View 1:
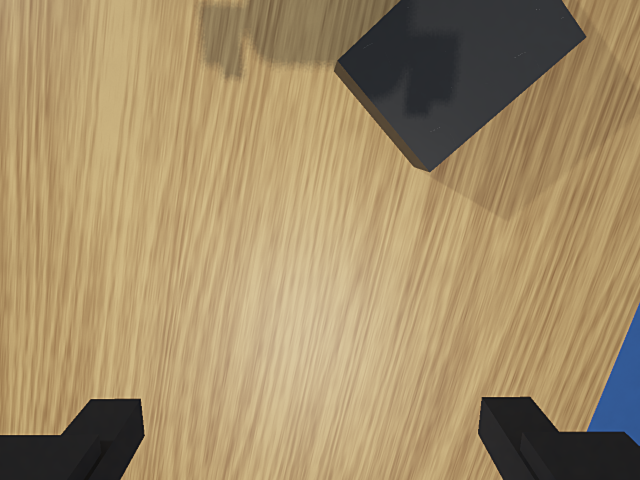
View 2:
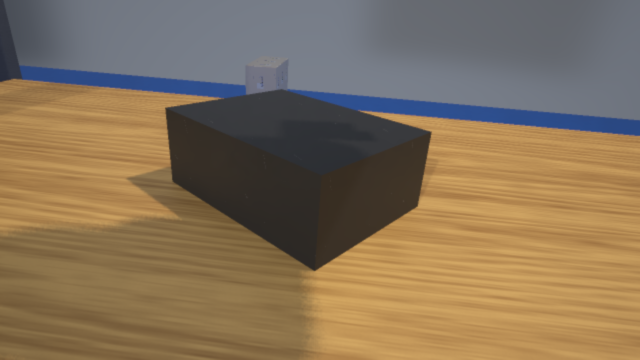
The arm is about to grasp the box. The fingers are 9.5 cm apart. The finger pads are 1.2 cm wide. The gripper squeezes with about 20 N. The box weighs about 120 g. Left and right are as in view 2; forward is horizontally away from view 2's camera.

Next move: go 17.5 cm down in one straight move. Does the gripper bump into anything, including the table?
No.
